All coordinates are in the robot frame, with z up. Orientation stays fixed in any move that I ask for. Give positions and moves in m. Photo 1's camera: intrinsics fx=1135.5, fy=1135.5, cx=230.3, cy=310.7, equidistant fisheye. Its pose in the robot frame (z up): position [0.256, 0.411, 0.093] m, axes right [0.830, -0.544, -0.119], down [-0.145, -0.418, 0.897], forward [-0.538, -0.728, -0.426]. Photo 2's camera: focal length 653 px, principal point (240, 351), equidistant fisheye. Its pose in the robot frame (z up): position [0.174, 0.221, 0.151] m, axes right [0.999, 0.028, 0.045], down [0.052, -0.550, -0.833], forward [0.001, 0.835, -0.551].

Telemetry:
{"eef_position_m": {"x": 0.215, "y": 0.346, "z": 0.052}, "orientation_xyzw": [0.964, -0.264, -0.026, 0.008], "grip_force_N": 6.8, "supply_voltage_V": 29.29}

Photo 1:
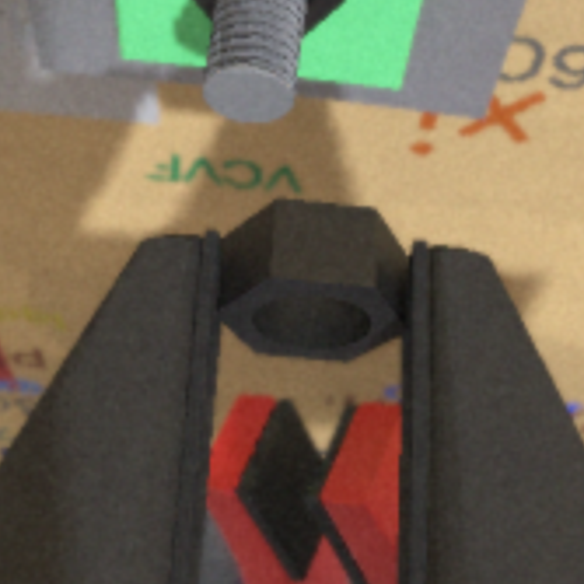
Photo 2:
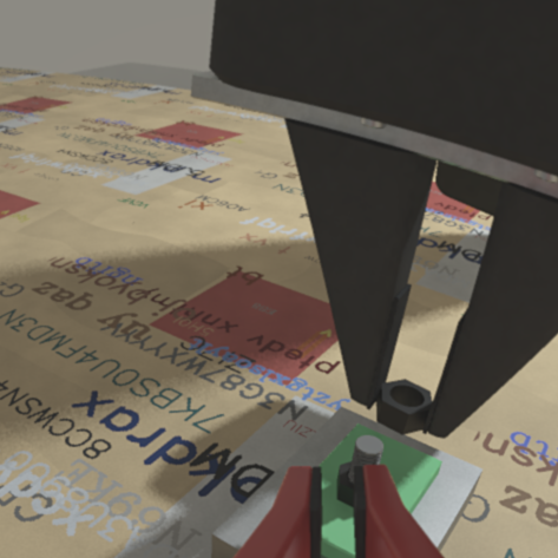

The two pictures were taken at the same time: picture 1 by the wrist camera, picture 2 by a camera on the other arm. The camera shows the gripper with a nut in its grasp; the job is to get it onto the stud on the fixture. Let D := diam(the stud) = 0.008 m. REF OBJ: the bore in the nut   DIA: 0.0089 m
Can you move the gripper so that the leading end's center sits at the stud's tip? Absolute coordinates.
{"x": 0.210, "y": 0.350, "z": 0.039}
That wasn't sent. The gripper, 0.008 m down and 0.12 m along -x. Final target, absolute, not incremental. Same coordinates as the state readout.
{"x": 0.095, "y": 0.346, "z": 0.044}
